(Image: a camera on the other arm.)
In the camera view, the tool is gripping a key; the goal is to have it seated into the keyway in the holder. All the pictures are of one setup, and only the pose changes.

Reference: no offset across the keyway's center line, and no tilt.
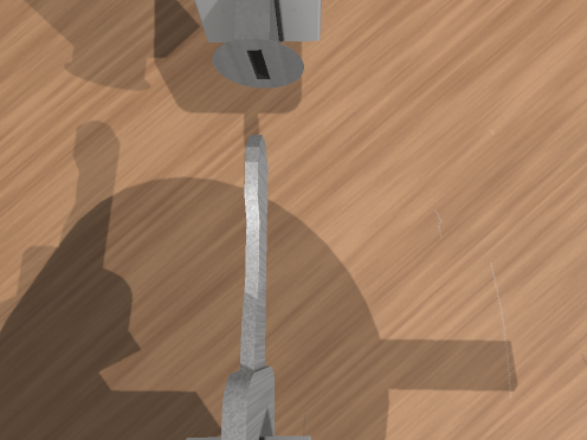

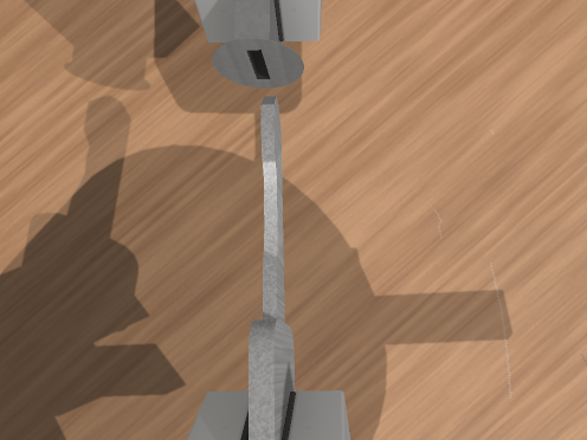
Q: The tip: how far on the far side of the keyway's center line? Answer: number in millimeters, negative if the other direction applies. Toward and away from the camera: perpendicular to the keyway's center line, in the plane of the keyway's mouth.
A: 0
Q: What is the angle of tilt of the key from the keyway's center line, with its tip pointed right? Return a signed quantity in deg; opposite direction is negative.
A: -1
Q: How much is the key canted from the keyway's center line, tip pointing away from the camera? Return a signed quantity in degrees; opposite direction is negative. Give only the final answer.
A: 4
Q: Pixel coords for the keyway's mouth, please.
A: x=259, y=65

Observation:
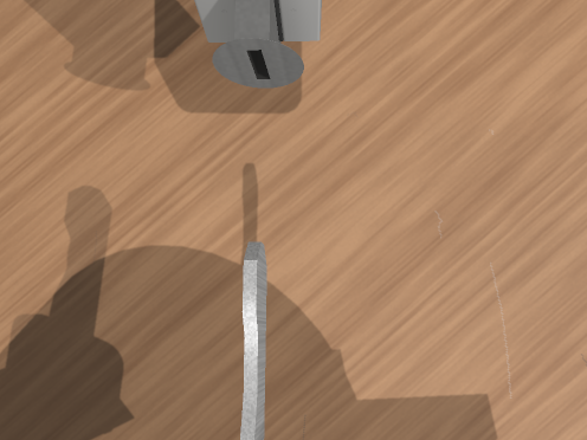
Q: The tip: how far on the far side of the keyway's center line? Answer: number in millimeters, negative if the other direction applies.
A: 0
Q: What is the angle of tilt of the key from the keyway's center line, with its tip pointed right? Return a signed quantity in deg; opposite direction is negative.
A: 0
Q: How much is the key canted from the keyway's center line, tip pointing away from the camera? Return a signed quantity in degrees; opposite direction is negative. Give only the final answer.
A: 0
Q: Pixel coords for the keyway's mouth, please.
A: x=259, y=65

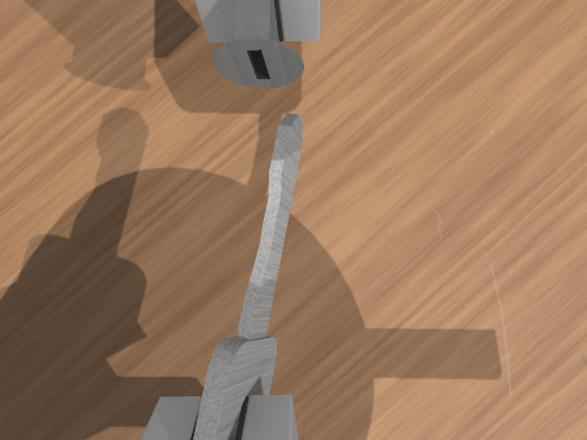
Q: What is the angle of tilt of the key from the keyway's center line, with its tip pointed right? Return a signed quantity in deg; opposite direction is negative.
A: 10
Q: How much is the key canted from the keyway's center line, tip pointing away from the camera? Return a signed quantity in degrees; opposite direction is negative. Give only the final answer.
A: -5
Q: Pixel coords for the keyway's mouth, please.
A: x=259, y=65

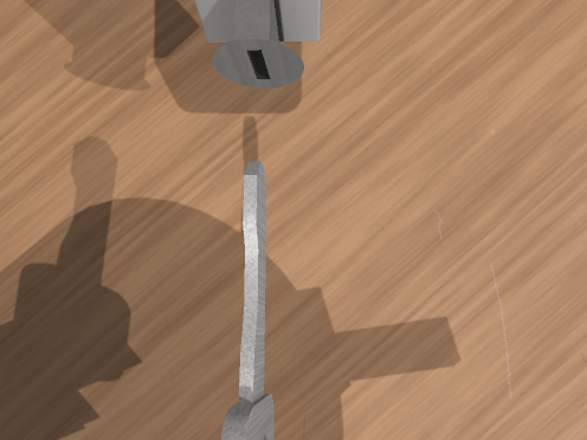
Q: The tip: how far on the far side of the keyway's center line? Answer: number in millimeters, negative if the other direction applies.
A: 0
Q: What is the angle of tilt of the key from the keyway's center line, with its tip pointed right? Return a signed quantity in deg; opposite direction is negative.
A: 0
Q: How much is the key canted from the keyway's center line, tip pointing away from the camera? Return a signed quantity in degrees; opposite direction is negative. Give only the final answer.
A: 0
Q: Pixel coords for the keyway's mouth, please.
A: x=259, y=65

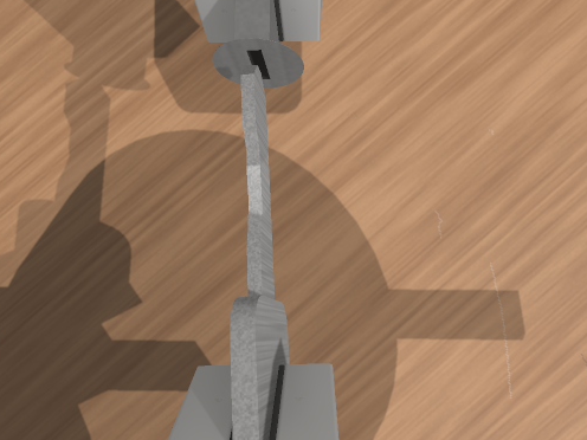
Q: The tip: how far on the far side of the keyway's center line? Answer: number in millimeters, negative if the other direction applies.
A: -3
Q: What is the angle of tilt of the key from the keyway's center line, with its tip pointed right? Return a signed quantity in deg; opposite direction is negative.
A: -3
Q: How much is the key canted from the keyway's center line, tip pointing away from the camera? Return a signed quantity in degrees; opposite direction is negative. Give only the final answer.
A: 1
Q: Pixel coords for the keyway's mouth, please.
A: x=259, y=65
